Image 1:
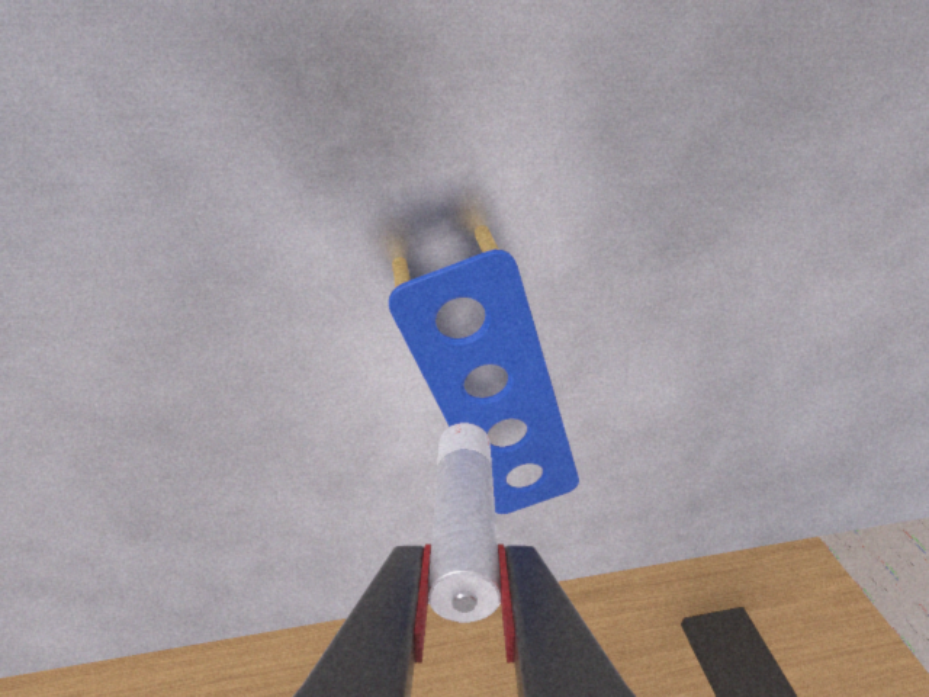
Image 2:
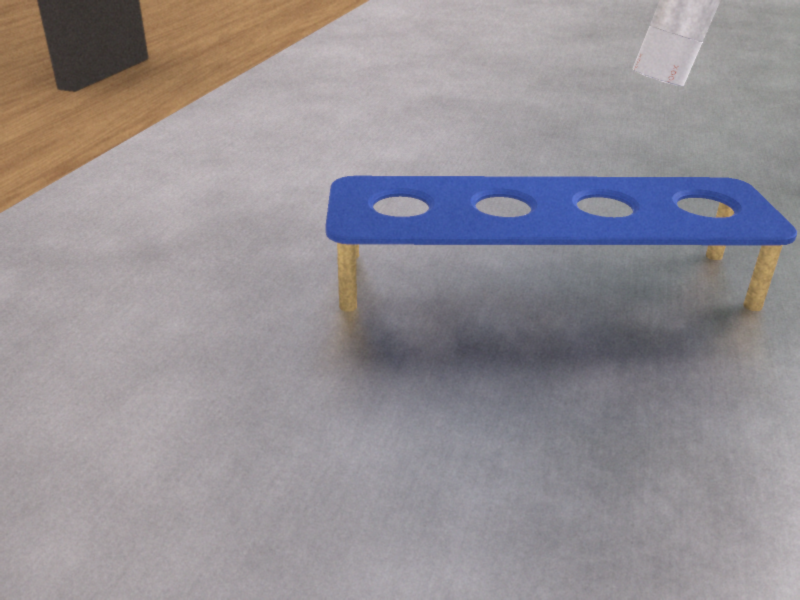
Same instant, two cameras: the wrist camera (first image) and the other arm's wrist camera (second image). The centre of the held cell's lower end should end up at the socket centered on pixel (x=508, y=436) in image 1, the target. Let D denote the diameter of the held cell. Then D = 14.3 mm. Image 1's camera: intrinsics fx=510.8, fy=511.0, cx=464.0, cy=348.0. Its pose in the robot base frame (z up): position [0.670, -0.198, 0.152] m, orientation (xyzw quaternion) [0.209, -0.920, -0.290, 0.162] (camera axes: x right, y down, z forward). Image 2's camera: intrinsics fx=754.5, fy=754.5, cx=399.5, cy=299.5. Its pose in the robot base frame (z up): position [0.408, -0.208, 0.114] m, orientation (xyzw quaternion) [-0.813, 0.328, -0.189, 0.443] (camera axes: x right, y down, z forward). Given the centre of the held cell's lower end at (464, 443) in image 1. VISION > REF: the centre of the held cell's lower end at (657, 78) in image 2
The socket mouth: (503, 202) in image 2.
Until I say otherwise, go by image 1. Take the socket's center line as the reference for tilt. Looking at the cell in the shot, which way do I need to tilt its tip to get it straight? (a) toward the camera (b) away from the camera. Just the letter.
a
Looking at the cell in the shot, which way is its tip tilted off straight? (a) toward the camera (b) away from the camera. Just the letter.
b
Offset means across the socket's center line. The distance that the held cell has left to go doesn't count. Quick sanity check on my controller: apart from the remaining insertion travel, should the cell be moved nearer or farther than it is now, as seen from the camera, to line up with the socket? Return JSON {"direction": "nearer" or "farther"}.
{"direction": "farther"}
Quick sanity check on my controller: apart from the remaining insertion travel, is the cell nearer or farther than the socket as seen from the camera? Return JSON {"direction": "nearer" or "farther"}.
{"direction": "nearer"}
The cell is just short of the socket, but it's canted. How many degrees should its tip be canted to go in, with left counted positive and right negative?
+7°
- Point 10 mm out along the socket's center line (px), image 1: (514, 456)
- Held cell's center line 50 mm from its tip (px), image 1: (464, 598)
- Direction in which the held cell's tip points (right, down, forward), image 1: [0.00, -0.43, 0.90]
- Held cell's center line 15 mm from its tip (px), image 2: (681, 21)
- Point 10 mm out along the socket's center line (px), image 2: (507, 168)
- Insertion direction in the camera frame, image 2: [-0.02, 0.84, 0.54]
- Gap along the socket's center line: 32.0 mm
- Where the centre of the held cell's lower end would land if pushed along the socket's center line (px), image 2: (635, 187)
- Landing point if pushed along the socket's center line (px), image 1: (447, 371)
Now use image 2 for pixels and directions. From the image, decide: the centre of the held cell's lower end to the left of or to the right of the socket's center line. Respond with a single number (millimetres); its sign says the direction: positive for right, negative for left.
36.1
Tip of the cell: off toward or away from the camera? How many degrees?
Toward, 10°
